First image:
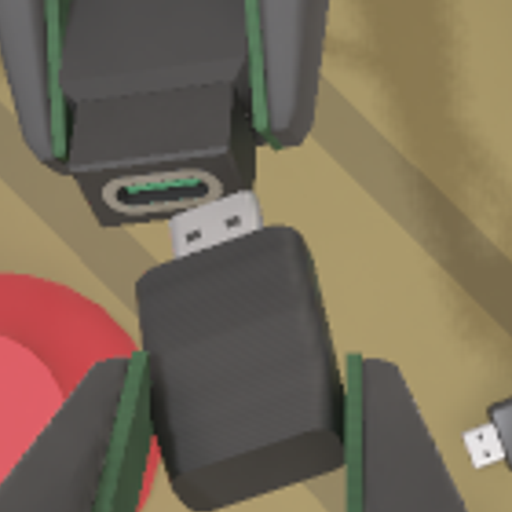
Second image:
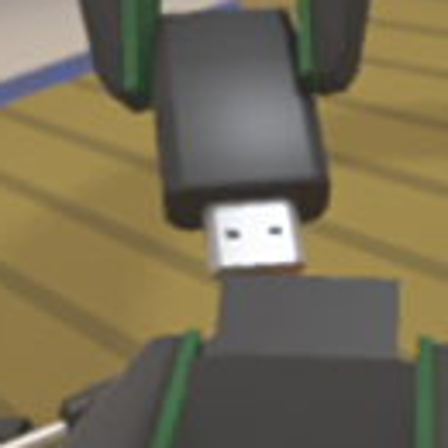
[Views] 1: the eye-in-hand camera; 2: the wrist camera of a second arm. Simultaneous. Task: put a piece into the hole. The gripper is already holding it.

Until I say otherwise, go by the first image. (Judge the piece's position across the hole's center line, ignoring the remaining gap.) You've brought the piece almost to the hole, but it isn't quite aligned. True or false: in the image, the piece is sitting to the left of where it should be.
False
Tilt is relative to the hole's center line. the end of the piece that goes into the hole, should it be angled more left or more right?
right
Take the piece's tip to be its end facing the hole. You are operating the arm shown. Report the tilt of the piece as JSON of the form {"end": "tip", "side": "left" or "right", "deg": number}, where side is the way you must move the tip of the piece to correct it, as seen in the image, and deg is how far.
{"end": "tip", "side": "right", "deg": 10}
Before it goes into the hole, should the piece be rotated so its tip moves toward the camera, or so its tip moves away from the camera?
It should be rotated so its tip moves toward the camera.
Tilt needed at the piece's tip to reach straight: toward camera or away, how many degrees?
Toward, 7°
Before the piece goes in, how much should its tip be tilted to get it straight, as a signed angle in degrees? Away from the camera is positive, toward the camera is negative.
-7°
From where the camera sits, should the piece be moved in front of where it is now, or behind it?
behind
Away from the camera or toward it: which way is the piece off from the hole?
toward
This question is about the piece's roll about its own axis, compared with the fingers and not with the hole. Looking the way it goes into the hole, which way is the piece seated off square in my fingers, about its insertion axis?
Counterclockwise
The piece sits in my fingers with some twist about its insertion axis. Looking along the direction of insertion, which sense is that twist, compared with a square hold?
Counterclockwise
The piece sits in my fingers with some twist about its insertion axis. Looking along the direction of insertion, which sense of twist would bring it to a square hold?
Clockwise
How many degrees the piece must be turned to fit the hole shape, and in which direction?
6° clockwise
